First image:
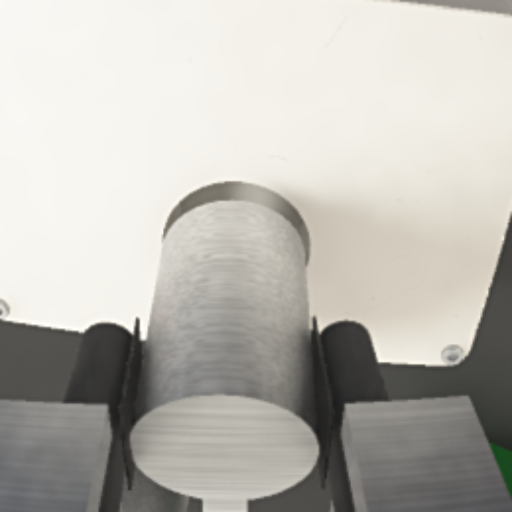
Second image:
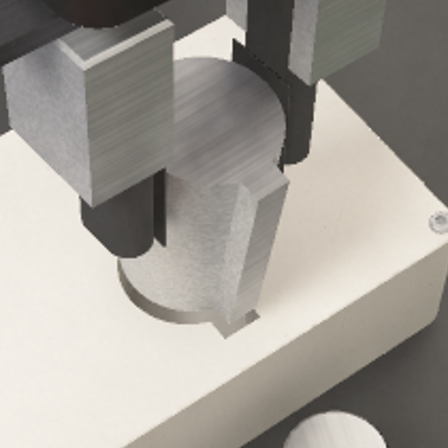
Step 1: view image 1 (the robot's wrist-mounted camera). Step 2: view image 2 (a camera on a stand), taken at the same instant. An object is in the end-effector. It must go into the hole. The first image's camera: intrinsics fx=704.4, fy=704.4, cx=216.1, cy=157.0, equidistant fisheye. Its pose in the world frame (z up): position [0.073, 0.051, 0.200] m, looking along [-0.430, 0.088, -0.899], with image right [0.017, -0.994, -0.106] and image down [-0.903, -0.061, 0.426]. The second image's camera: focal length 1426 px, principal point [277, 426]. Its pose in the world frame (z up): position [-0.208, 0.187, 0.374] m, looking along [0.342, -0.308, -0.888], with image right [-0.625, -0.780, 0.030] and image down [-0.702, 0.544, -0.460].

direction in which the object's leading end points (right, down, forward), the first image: [0.05, -0.52, 0.85]
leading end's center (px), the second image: [186, 252]
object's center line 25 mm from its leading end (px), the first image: [229, 329]
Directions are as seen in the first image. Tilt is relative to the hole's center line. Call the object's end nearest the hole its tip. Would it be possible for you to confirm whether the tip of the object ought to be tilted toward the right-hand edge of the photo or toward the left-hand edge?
It ought to be tilted toward the right-hand edge.
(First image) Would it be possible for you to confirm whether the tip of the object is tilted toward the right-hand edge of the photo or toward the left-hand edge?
It is tilted toward the left-hand edge.
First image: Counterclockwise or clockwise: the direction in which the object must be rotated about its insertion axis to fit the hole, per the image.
clockwise
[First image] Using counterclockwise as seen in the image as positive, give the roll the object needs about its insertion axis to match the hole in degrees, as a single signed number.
-4
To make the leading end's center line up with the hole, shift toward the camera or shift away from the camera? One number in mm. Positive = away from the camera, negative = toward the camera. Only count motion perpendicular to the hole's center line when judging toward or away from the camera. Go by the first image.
0.1
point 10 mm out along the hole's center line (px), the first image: [232, 269]
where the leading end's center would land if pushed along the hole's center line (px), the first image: [234, 246]
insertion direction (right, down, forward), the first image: [0.11, -0.43, 0.90]
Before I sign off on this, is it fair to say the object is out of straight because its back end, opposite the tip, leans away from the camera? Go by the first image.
Yes
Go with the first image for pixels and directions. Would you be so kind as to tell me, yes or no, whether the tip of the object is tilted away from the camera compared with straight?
No
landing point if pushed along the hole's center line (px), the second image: [187, 264]
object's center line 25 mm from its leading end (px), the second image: [195, 201]
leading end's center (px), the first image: [232, 259]
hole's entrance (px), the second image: [188, 264]
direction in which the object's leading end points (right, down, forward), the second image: [-0.14, 0.41, 0.90]
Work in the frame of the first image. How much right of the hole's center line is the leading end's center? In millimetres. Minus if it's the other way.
-0.3
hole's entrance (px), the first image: [235, 247]
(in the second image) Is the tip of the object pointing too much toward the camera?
No
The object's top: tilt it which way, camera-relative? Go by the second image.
Away from the camera.
